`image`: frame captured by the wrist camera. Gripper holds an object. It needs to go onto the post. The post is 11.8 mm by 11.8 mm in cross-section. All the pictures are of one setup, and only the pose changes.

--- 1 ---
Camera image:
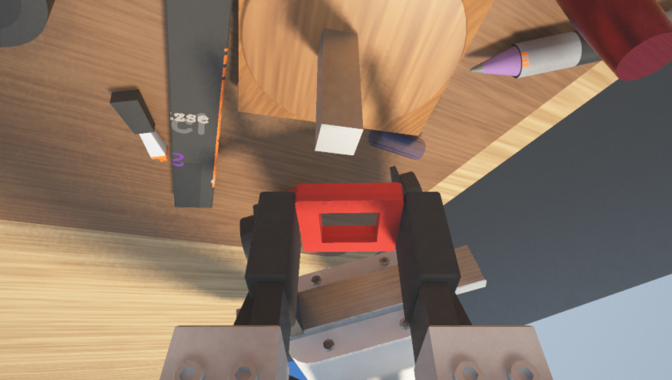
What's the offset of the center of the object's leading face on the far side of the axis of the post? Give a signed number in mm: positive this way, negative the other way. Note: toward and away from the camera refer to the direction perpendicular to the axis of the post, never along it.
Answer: -8.1
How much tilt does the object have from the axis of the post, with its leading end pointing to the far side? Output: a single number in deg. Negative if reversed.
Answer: +2
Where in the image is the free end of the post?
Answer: (338, 140)
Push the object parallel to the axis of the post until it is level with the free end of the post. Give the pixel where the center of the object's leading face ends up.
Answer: (346, 120)

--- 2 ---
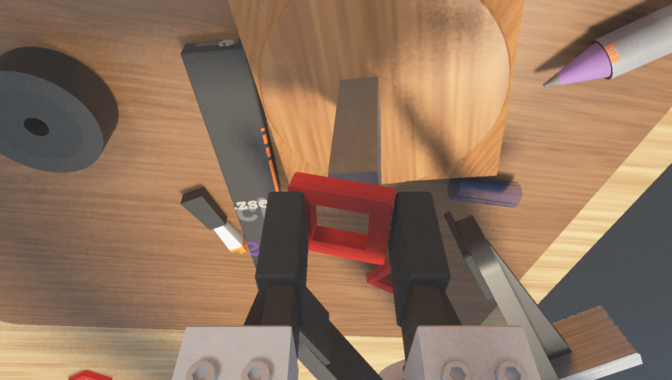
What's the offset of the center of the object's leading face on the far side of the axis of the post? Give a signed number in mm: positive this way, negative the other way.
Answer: +0.6
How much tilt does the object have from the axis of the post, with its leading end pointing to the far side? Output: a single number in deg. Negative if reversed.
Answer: -1
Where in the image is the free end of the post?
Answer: (355, 190)
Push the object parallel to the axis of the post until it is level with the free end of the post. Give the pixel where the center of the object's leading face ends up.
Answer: (345, 191)

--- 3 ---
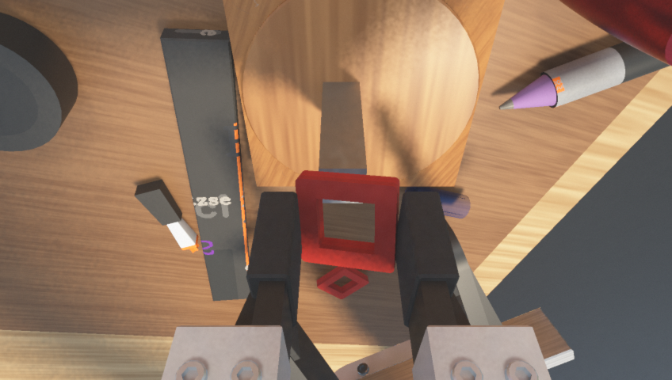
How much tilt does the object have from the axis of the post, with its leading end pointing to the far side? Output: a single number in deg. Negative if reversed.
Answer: +17
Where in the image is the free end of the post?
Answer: (342, 186)
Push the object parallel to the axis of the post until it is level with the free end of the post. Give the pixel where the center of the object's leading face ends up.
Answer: (349, 186)

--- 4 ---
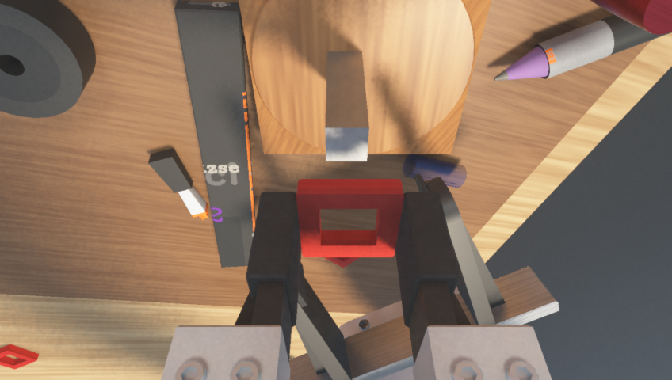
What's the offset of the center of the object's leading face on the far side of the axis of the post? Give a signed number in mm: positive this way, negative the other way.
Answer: 0.0
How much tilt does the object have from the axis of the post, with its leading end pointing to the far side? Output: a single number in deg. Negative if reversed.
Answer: 0
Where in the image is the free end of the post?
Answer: (346, 145)
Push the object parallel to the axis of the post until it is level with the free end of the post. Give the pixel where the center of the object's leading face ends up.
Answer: (346, 145)

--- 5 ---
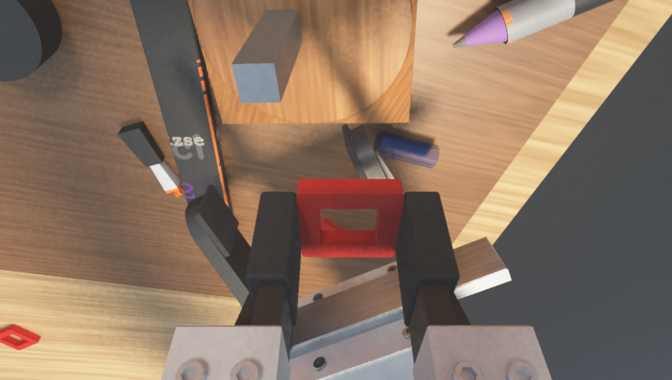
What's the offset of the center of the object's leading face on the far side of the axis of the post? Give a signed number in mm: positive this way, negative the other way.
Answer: +6.2
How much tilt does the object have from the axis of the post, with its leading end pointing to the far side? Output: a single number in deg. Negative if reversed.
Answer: -2
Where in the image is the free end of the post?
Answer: (256, 83)
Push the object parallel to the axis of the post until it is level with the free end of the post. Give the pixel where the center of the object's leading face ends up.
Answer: (355, 131)

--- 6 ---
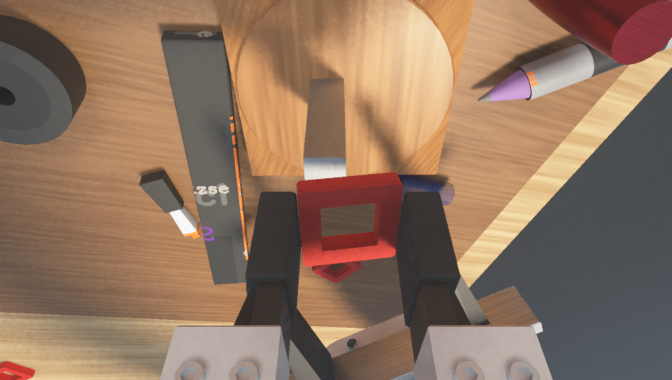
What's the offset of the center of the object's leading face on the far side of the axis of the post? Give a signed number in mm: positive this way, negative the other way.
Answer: -6.7
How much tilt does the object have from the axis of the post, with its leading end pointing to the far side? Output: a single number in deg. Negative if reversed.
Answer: +6
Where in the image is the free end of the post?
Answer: (325, 173)
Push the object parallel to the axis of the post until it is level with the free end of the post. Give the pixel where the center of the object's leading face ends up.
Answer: (345, 155)

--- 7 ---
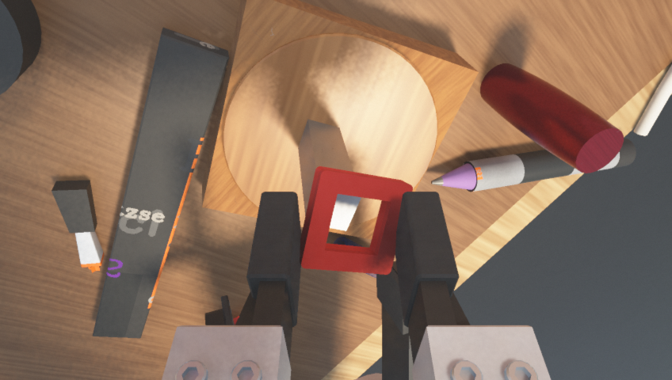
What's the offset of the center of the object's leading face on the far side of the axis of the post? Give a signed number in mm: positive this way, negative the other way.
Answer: -6.2
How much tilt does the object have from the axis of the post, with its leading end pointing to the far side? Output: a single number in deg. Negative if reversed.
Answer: +16
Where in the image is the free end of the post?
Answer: (333, 210)
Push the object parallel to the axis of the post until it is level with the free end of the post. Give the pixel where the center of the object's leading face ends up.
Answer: (343, 188)

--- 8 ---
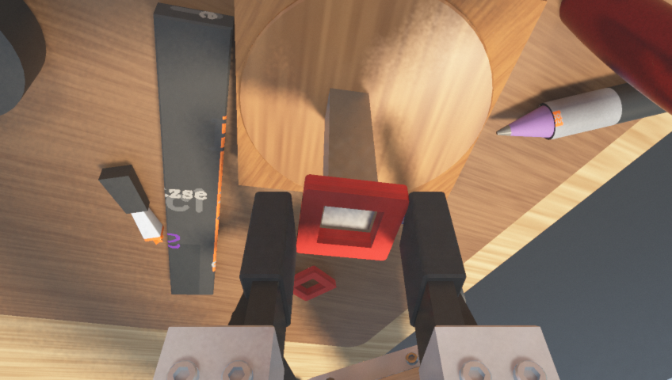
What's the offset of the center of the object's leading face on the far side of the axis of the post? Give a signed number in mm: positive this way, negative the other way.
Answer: 0.0
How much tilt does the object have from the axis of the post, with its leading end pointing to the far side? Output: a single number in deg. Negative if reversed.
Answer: 0
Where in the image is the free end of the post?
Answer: (349, 211)
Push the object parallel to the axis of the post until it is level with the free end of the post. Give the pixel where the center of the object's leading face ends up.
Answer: (348, 211)
